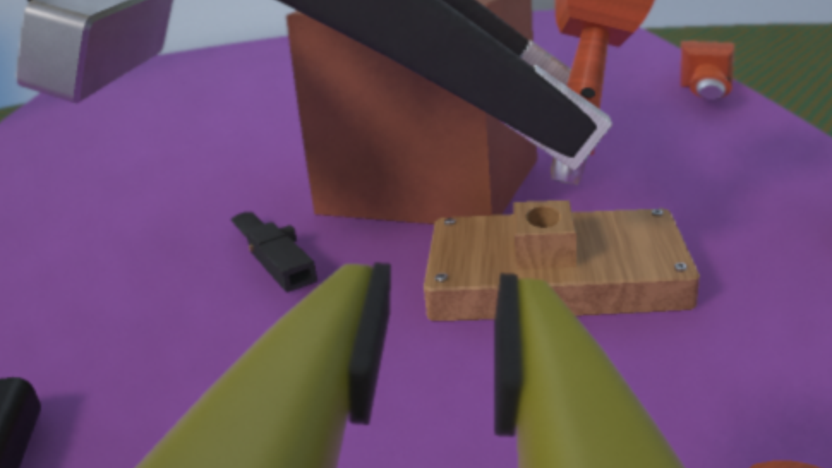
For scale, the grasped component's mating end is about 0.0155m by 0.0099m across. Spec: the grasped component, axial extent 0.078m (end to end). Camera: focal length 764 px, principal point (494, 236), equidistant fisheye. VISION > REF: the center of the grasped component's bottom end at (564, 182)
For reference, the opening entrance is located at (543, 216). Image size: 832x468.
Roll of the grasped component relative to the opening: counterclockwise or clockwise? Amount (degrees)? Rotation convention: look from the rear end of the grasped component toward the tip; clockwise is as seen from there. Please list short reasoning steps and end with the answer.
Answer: Across its tip, its midline runs from (551, 179) to (577, 184)
Matched to the opening, that would run from (551, 179) to (577, 184)
So it's rolled about 0°
Answer: 0 deg
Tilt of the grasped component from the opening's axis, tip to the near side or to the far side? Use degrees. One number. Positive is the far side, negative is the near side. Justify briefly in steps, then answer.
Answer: If it were straight, the grasped component would be seen about 67° from end-on
It's seen about 92° from end-on
Its rear end leans 92 - 67 = 25° to the far side, so its tip points to the near side
Answer: -25
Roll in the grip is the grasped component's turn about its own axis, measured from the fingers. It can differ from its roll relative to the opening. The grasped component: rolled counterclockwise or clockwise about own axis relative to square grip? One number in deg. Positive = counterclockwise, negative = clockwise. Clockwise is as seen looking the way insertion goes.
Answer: -3
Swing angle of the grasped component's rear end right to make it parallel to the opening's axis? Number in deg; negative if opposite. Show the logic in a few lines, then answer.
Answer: Tip at (564, 182)
50 mm back along its center line: (597, 23)
If it were straight, that would be at (561, 17)
The difference has a component of 39.4 px right
At about 3.42 px/mm, that's 39.4 / 3.42 = 11.5 mm
Its rear end leans asin(11.5 / 50) = 13° that way, so its tip points left
Answer: -13
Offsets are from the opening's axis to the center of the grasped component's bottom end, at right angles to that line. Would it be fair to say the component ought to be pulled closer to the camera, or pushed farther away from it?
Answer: pushed
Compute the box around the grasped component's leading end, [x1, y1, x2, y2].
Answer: [551, 179, 577, 184]
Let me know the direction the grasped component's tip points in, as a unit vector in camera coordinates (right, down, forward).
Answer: [-0.21, 0.98, 0.05]
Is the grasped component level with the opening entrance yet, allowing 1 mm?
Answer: no
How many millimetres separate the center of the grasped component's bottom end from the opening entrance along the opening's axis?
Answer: 13.3 mm
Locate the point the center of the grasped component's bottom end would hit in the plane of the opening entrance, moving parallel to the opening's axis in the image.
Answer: (565, 222)
